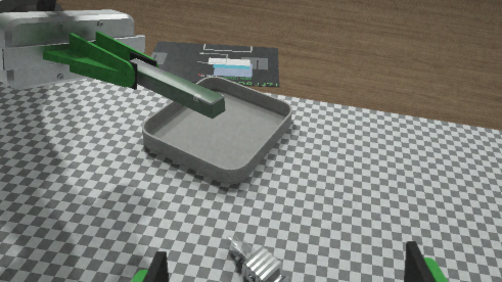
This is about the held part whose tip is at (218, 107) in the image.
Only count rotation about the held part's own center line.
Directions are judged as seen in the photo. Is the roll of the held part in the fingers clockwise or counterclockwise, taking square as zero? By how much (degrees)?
counterclockwise, 14.6 degrees
